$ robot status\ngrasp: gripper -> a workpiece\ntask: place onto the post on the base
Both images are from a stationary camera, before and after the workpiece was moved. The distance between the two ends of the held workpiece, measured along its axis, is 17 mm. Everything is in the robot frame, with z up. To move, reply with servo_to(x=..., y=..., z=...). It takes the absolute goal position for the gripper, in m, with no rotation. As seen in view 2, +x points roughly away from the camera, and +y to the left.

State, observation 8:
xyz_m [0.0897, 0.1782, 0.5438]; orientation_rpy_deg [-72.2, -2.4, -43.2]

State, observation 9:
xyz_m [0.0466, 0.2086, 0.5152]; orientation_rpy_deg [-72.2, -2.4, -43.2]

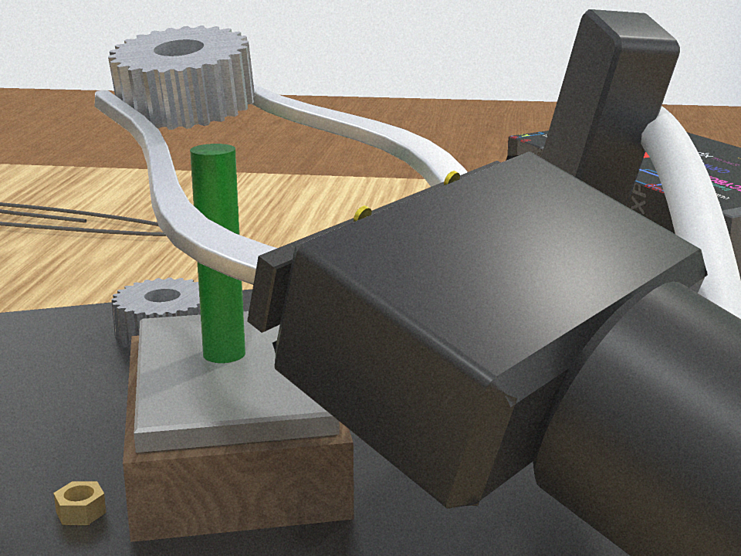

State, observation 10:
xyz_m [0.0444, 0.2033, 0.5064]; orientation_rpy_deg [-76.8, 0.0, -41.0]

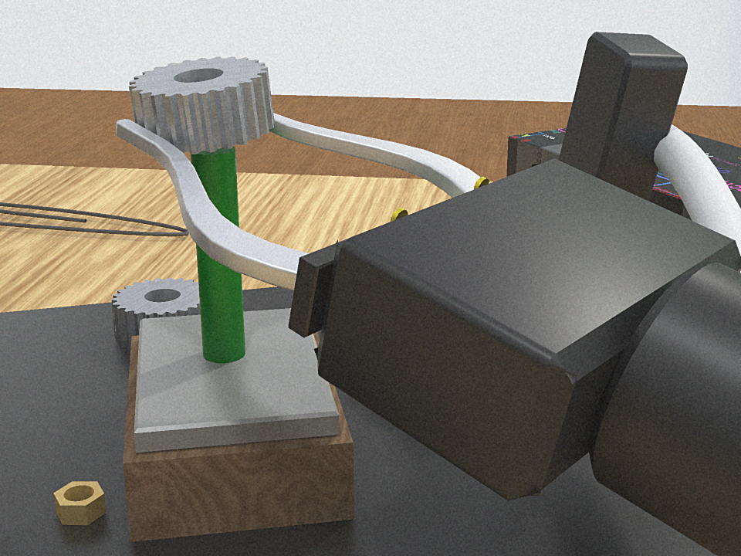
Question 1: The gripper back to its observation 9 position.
servo_to(x=0.0466, y=0.2086, z=0.5152)
